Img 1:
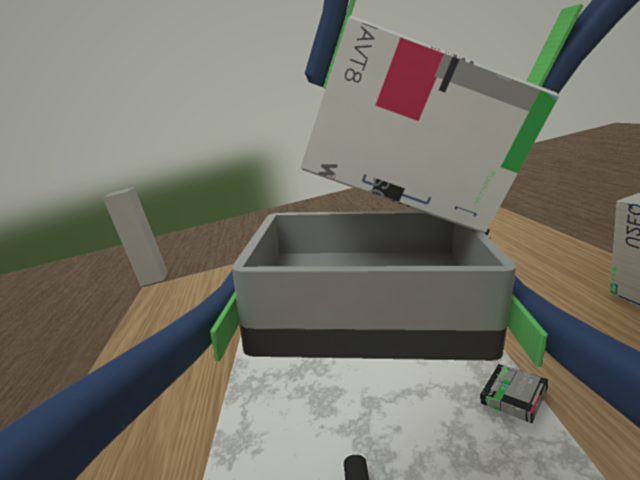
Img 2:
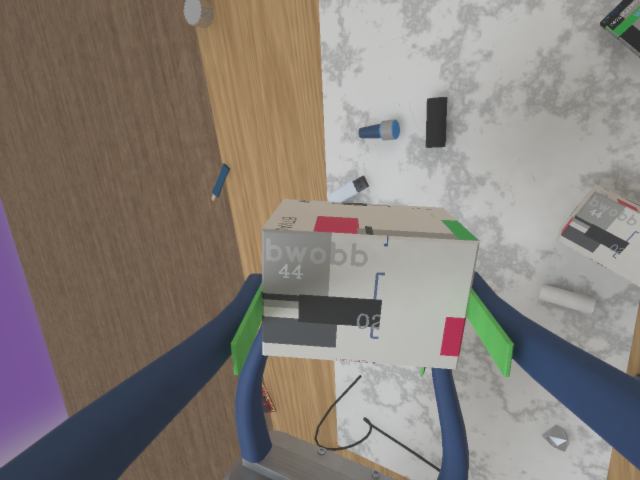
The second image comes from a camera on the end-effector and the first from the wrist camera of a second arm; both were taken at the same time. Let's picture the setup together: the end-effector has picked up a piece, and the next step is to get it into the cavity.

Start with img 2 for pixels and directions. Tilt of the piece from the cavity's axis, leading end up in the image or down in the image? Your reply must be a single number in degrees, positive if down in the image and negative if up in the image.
-2

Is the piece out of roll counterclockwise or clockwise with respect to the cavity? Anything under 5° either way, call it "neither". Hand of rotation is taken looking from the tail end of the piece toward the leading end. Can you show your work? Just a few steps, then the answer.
Across its leading end, its midline runs from [285, 249] to [433, 258]
Matched to the cavity, that would run from [285, 248] to [433, 259]
So it's rolled about 1° counterclockwise
Answer: neither

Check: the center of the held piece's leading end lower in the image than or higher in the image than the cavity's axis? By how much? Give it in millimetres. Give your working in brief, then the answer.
Leading end at [358, 253], cavity at [346, 284]
Gap along the axis ≈ 10.5 mm
Pushed straight in, it lands at [367, 246]
Its miss has a component of 40.9 px up in the image
Scale that way ≈ 2.33 px/mm
Offset = 40.9 / 2.33 = 17.6 mm
Answer: Higher, 17.6 mm

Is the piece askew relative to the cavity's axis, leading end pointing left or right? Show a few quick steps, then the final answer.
Leading end at [358, 253]
30 mm back along its center line: [362, 287]
If it were straight, that would be at [326, 281]
The difference has a component of 33.8 px right
At about 3.18 px/mm, that's 33.8 / 3.18 = 10.6 mm
Its tail end leans asin(10.6 / 30) = 21° that way, so its leading end points left
Answer: Left

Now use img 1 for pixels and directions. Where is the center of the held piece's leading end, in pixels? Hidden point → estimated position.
[386, 186]

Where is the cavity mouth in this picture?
[366, 235]

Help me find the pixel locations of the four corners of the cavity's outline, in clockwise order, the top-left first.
[275, 215], [455, 212], [504, 265], [242, 266]

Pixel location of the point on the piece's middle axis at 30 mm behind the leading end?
[425, 94]

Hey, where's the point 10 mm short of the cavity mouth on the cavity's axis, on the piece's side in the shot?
[366, 202]

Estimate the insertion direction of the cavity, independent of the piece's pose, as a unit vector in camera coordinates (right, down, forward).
[0.04, 0.94, 0.34]

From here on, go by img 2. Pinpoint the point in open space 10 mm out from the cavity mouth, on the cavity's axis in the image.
[337, 293]

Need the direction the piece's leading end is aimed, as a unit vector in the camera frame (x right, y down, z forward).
[0.06, -0.30, 0.95]

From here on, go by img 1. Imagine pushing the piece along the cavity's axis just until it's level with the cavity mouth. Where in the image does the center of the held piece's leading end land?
[386, 217]
